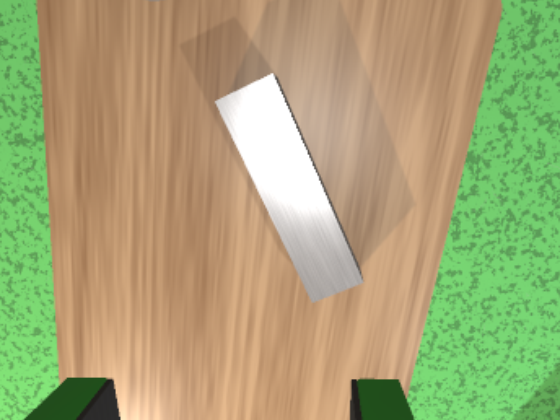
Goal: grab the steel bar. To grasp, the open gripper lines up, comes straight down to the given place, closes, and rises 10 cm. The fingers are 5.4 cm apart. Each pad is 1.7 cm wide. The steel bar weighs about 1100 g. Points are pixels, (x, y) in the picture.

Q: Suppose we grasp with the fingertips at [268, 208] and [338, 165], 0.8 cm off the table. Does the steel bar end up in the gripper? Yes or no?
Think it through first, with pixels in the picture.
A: Way in: clear.
The fingers overlap it by 2.0 cm from their tips.
Width at the pads: 3.8 cm
Once gripped, the pads press on it about 5° from head-on.
Weight: about 1100 g
Center of mass: [295, 193], 0.1 cm horizontally from the middle of where it's gripped
The pads can hold that.
Answer: Yes
